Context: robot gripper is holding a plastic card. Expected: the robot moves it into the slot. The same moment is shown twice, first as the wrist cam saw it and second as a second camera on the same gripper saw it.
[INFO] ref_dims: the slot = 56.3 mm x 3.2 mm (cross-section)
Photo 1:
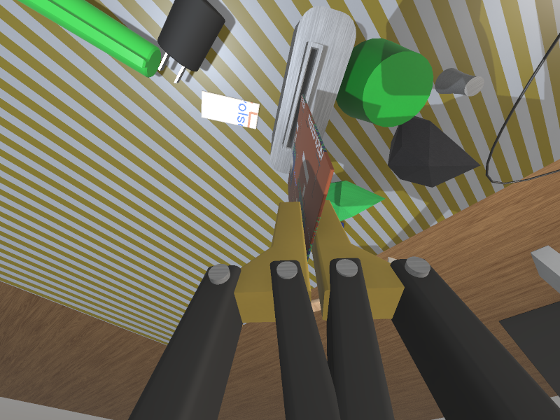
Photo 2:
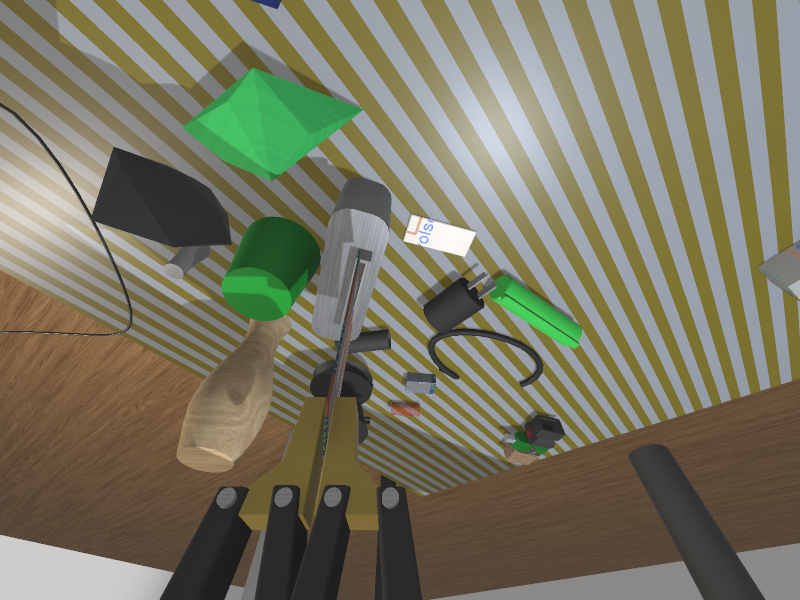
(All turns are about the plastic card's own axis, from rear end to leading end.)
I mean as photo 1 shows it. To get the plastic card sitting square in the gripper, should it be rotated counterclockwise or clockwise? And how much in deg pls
10° counterclockwise
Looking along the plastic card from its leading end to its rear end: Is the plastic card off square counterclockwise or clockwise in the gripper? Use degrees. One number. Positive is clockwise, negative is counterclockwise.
-10
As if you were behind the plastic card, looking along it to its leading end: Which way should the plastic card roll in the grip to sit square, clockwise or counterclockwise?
Counterclockwise
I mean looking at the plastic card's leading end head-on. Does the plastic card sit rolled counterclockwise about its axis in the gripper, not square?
Yes
